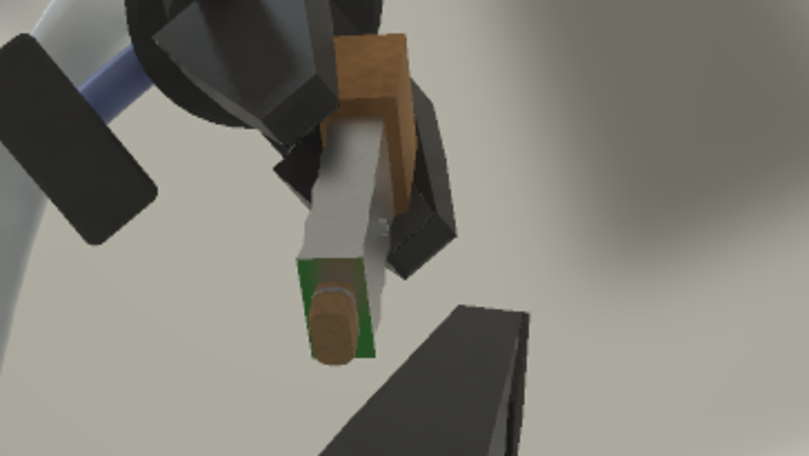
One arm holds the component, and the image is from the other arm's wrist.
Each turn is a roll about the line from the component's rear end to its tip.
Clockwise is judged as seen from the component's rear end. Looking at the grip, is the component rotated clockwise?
no

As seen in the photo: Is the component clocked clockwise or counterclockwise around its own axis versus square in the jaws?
clockwise
